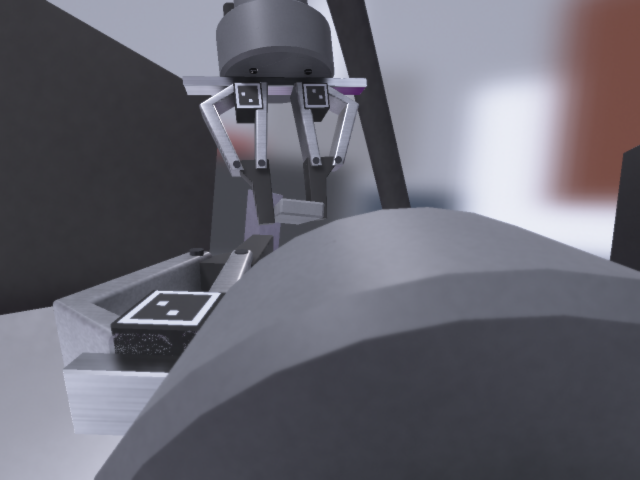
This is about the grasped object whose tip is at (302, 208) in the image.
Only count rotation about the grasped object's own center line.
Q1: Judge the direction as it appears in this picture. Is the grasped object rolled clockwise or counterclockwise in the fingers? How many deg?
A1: 10 degrees clockwise
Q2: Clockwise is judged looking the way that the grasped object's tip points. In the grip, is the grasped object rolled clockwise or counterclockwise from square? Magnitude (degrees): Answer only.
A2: 10 degrees counterclockwise
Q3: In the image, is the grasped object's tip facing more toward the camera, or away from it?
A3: toward
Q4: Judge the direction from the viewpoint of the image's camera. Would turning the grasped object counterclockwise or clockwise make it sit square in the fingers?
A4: counterclockwise
